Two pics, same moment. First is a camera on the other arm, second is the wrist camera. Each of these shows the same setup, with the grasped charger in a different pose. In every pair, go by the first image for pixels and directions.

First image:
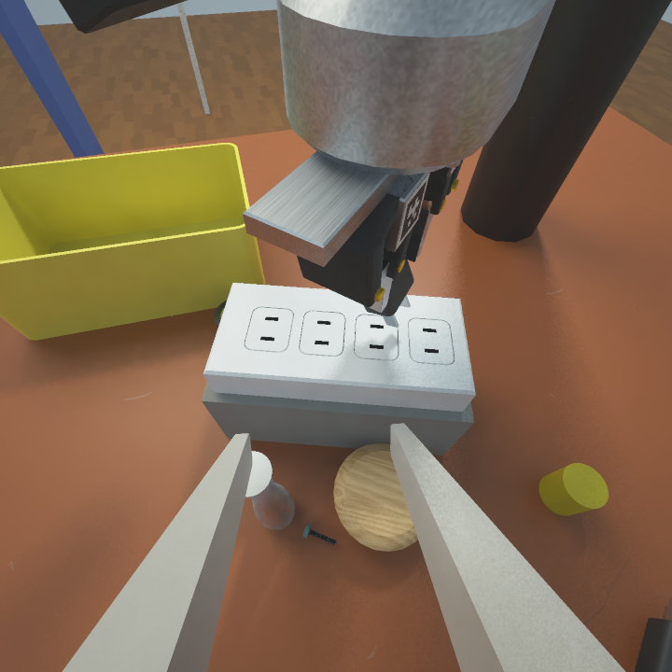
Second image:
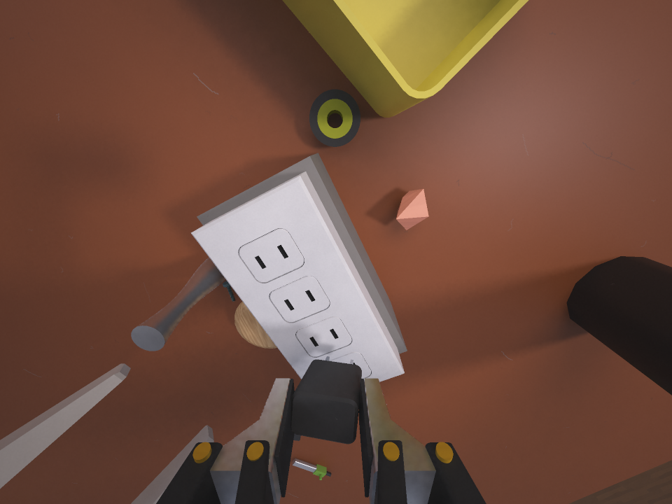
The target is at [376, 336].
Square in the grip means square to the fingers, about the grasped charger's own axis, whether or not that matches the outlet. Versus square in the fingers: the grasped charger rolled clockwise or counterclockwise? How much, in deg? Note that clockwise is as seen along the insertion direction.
4 deg clockwise
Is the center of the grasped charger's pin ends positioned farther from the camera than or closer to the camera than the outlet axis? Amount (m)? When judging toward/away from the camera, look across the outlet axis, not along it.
0.0068 m farther
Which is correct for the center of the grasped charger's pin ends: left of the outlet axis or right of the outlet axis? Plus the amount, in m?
0.0084 m right
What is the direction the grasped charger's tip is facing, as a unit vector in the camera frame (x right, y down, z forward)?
[0.39, 0.58, 0.72]

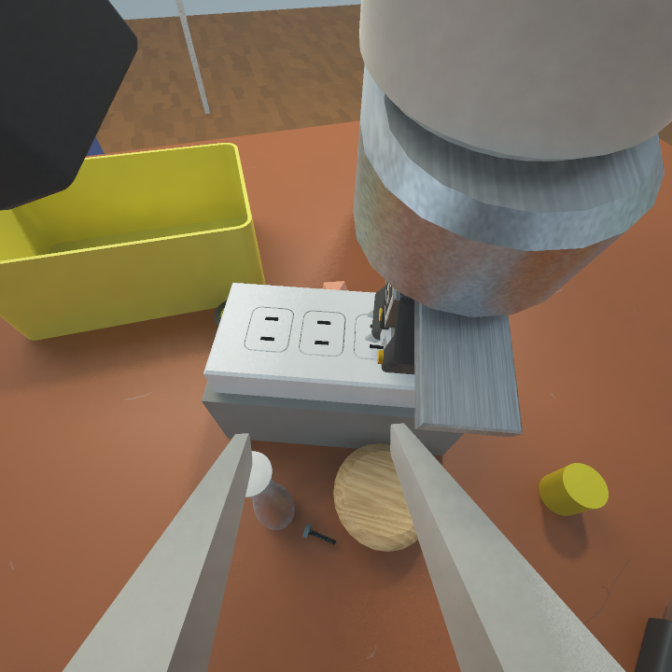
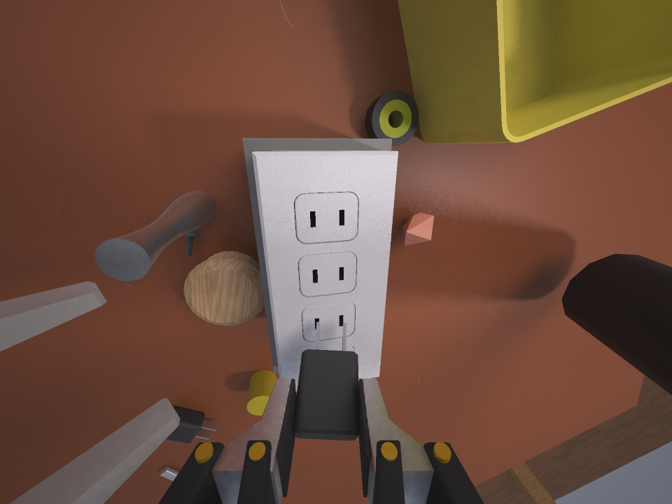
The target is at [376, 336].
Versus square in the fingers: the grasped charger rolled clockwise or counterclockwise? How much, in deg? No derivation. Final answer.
2 deg clockwise
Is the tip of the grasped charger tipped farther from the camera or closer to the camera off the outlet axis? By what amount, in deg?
10 deg farther
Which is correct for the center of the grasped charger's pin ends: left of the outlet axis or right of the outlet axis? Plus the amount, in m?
0.0034 m left
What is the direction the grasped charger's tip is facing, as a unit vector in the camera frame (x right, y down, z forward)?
[-0.40, 0.29, 0.87]

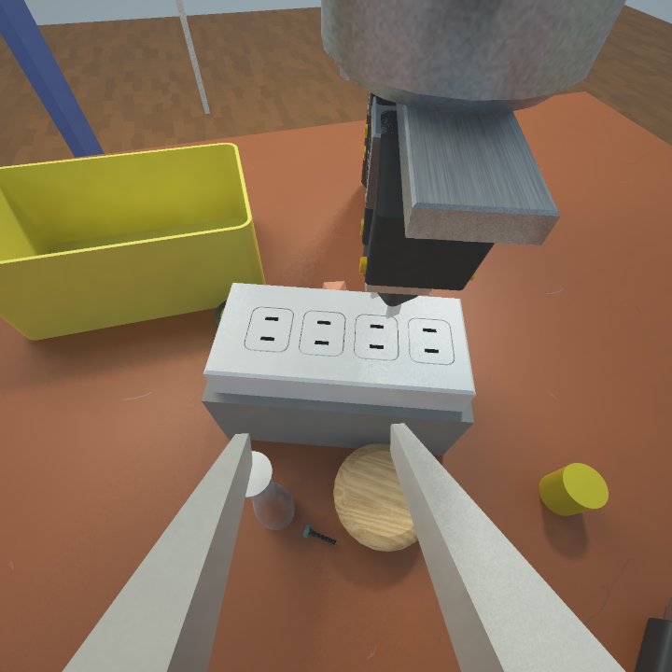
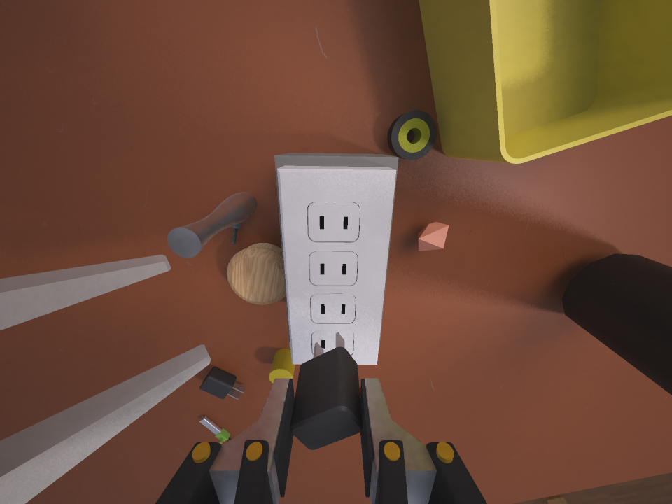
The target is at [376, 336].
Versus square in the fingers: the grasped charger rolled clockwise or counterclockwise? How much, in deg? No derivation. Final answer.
31 deg counterclockwise
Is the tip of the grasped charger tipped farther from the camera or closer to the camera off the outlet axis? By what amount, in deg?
1 deg farther
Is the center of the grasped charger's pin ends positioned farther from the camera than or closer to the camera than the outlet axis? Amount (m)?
0.0015 m closer
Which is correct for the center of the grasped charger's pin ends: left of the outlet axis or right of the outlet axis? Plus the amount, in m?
0.0007 m right
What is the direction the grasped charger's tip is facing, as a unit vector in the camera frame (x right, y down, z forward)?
[-0.02, 0.56, 0.83]
